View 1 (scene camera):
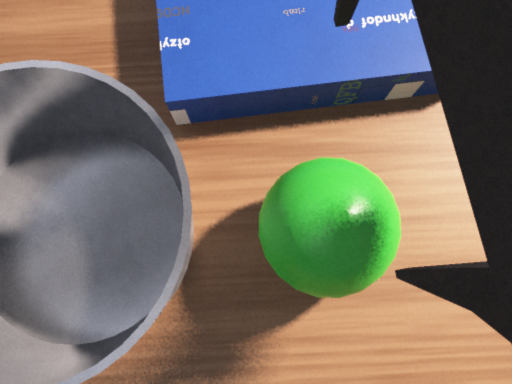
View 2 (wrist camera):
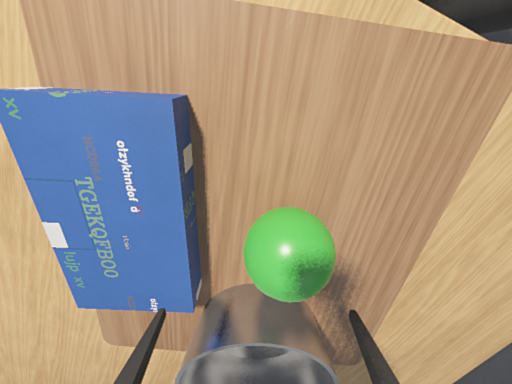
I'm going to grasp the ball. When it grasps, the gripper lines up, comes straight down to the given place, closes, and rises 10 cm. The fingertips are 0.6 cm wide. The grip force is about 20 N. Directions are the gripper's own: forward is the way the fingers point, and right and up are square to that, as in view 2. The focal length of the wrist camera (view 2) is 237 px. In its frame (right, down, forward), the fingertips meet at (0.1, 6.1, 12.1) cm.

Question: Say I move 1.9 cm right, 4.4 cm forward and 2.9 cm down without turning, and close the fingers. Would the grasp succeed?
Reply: No.

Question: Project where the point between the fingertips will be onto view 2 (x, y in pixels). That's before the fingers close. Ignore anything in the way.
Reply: (283, 285)

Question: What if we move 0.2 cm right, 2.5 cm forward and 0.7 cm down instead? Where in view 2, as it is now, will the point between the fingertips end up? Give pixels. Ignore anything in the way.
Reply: (260, 282)

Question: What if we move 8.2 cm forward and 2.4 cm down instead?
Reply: (257, 246)

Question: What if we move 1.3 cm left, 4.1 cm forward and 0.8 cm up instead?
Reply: (238, 247)

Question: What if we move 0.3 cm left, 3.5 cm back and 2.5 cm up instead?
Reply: (247, 355)
